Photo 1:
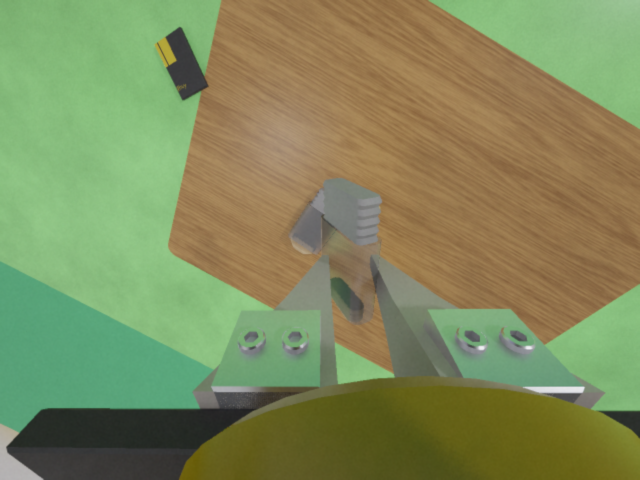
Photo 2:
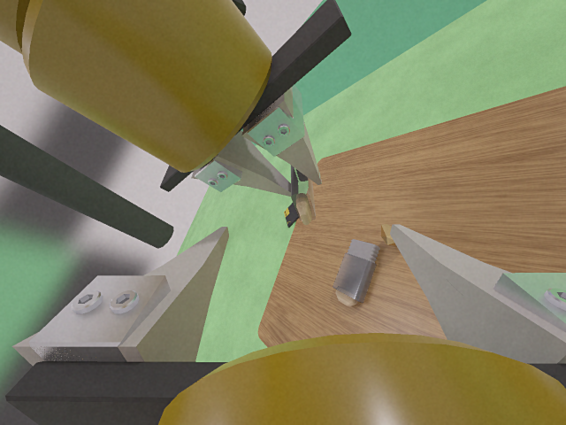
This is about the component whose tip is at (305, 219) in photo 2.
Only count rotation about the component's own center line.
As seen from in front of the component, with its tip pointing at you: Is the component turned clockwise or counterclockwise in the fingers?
Clockwise

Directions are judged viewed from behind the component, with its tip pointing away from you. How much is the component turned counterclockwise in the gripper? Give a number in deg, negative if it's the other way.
25
